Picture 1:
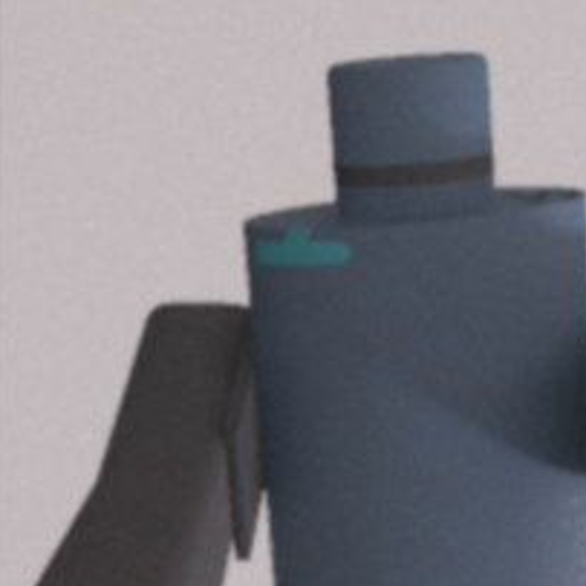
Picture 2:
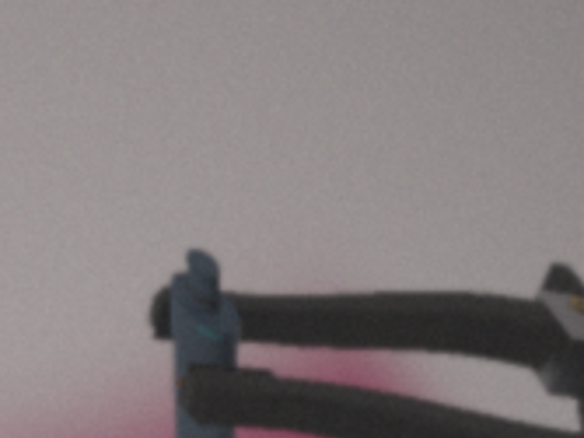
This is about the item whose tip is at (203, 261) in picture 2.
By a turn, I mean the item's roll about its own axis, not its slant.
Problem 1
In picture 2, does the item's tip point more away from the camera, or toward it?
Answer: Toward
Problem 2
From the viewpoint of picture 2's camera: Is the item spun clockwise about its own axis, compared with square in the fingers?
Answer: No
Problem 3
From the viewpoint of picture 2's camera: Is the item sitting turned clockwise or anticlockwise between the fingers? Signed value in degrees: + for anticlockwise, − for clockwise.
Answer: 13
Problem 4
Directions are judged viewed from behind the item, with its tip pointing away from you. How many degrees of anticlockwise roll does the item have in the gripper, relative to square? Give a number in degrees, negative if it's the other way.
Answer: -13
